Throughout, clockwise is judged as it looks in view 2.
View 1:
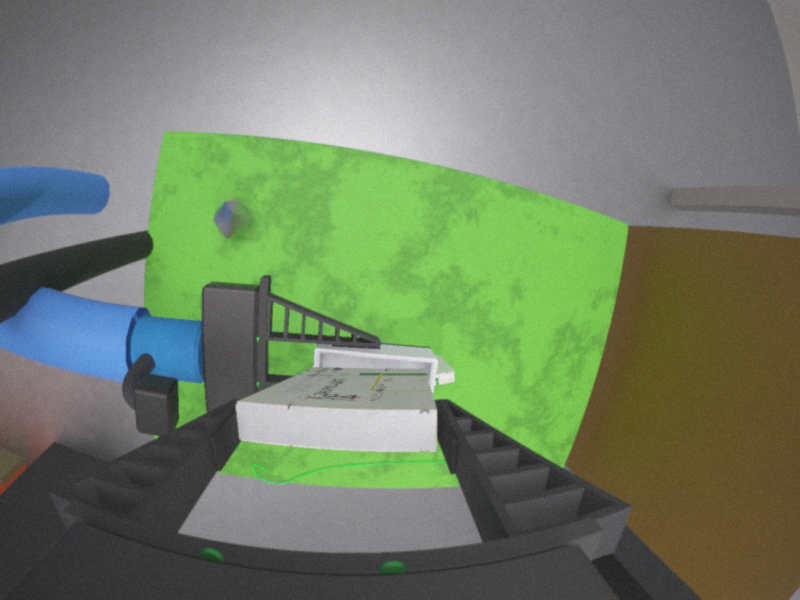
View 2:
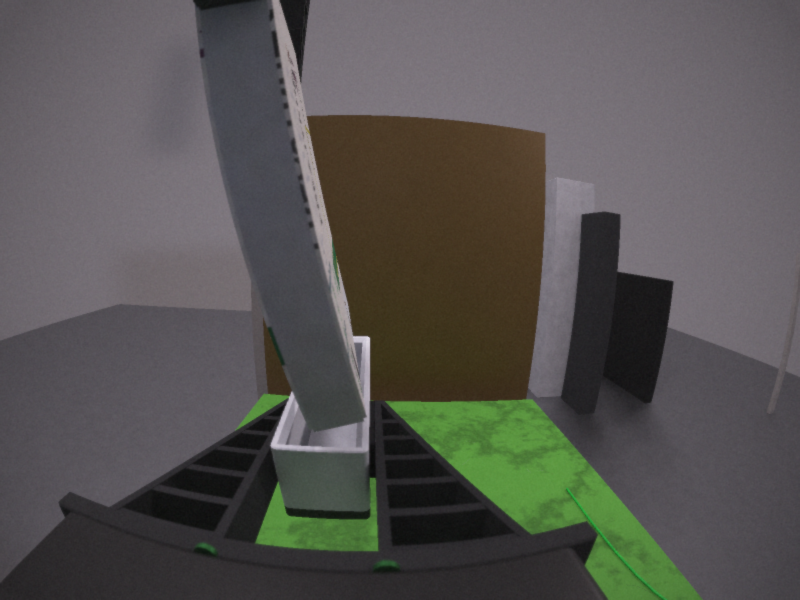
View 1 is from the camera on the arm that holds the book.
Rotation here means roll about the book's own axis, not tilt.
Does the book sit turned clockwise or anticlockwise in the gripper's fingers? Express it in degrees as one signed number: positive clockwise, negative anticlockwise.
+1
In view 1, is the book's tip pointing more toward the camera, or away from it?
Away
